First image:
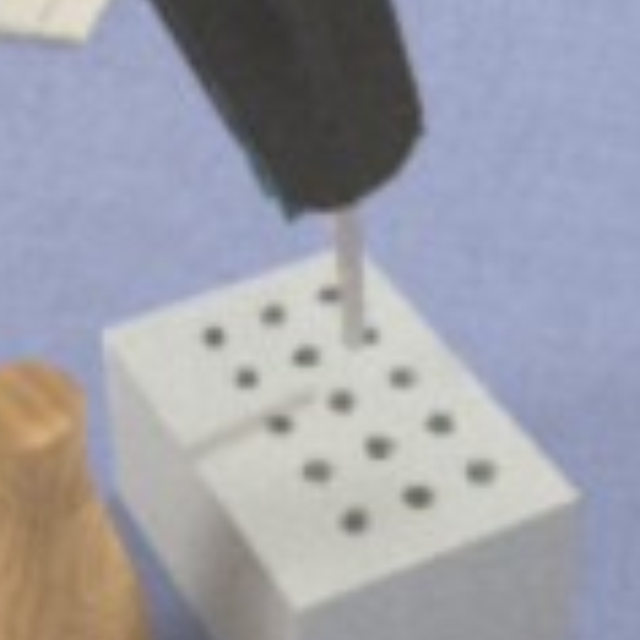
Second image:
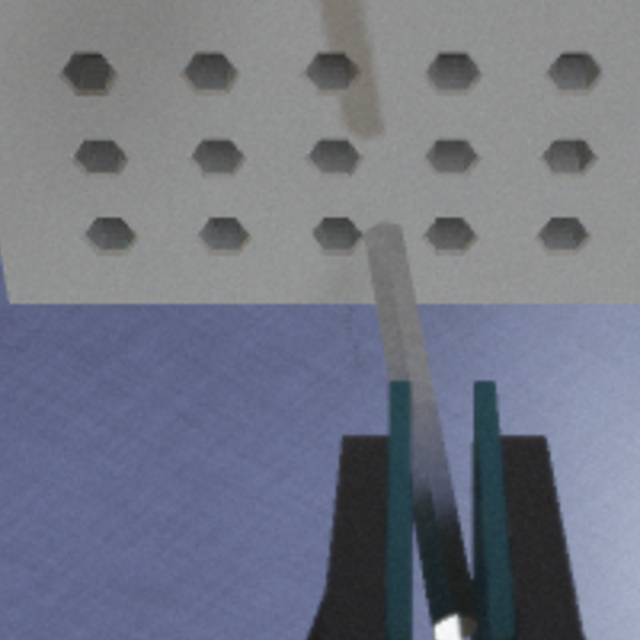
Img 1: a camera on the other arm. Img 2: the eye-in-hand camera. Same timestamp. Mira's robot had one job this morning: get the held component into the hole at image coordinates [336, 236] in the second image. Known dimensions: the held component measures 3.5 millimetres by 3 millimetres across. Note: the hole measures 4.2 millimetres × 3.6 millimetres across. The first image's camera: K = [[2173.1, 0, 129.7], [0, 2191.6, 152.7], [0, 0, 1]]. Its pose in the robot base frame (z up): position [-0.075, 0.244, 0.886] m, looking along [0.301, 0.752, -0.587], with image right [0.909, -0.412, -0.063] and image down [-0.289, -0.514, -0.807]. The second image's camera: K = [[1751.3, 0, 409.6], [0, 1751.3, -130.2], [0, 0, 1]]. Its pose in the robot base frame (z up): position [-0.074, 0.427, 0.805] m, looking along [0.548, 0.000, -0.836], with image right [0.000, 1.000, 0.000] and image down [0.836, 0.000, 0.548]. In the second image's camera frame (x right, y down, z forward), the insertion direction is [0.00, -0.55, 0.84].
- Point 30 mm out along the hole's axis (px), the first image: [404, 184]
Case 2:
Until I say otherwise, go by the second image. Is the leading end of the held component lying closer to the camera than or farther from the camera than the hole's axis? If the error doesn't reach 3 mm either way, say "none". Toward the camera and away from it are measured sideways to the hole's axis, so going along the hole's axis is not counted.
Closer
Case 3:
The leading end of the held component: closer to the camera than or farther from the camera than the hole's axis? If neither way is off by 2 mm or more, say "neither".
Closer
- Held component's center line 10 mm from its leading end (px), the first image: [350, 275]
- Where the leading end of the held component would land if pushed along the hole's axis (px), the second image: [384, 195]
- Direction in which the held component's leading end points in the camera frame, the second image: [-0.15, -0.56, 0.81]
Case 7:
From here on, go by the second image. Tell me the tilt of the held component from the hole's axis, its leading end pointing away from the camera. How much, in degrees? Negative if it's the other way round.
-1
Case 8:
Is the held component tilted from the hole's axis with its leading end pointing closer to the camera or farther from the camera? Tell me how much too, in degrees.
1 degree closer
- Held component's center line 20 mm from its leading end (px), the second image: [422, 447]
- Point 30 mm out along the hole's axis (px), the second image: [320, 559]
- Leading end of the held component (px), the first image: [354, 344]
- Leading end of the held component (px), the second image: [383, 234]
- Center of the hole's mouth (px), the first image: [402, 377]
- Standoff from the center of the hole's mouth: 0.43 cm
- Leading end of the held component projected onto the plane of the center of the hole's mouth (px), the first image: [354, 371]
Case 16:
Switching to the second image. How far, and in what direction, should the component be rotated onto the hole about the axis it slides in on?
23 degrees counterclockwise
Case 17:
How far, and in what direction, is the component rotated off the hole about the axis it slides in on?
23 degrees clockwise
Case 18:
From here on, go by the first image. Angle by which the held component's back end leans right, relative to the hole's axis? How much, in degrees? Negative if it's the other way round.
-3
